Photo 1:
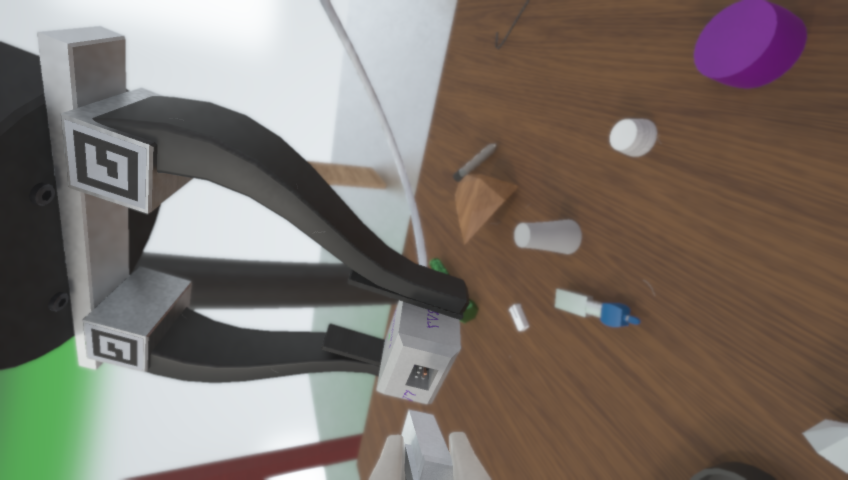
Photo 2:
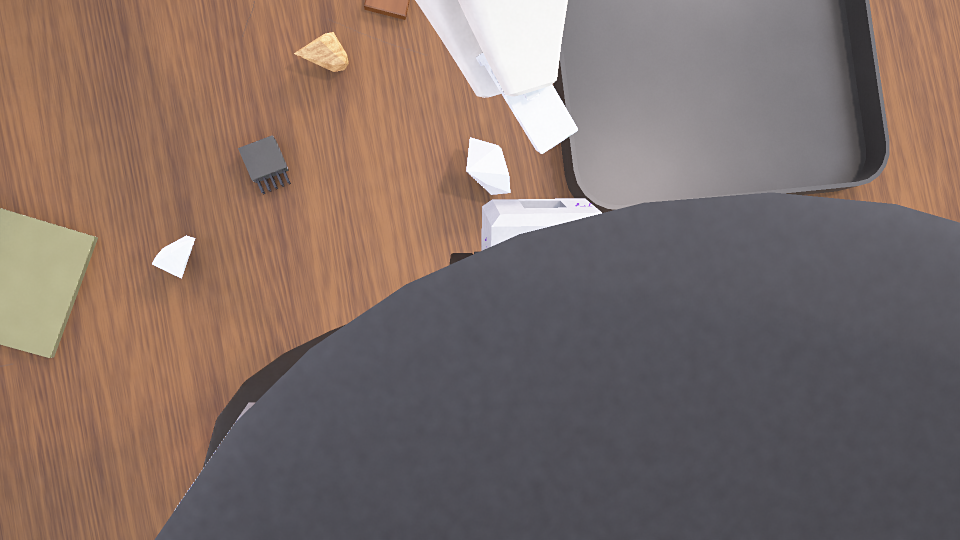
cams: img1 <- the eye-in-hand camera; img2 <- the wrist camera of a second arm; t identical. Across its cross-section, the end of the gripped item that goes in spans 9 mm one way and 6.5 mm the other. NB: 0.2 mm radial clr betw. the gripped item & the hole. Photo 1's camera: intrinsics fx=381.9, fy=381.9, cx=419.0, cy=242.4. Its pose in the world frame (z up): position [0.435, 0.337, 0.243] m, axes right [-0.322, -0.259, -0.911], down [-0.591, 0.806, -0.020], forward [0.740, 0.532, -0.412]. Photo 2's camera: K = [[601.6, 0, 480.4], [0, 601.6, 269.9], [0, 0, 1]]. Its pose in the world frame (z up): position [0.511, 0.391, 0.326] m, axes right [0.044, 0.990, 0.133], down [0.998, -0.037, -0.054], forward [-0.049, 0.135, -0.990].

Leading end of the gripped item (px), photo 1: (415, 429)
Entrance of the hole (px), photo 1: (421, 377)
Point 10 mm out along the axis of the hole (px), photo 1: (419, 410)
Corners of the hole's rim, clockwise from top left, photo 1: (414, 364), (438, 370), (428, 390), (405, 385)
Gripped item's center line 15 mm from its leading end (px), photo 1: (426, 464)
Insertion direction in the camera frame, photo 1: [0.06, -0.54, 0.84]
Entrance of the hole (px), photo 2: (542, 204)
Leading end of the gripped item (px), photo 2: (557, 141)
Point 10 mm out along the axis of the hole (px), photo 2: (544, 158)
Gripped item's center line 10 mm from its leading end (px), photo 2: (532, 99)
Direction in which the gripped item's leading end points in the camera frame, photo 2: [0.54, 0.79, 0.29]
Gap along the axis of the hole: 13.6 mm
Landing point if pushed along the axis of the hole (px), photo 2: (553, 203)
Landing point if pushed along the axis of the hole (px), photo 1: (419, 383)
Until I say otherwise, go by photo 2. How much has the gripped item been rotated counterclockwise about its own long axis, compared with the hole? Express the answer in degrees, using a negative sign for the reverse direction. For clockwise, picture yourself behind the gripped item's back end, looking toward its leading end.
-1.4
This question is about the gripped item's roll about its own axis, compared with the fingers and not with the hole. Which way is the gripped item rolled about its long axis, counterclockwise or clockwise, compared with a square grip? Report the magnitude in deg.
Clockwise, 19.1 degrees
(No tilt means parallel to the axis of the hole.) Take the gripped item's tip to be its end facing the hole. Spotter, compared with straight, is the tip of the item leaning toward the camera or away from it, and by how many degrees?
Away from the camera, 5.0°
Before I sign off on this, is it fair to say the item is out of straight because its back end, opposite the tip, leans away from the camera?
No
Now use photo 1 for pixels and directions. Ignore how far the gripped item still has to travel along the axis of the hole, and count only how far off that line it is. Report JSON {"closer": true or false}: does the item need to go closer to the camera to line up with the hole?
{"closer": true}
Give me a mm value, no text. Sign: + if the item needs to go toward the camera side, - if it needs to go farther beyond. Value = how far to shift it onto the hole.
2.4
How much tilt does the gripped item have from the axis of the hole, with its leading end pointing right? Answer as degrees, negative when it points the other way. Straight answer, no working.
-10.8
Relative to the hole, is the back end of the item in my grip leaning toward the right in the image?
Yes
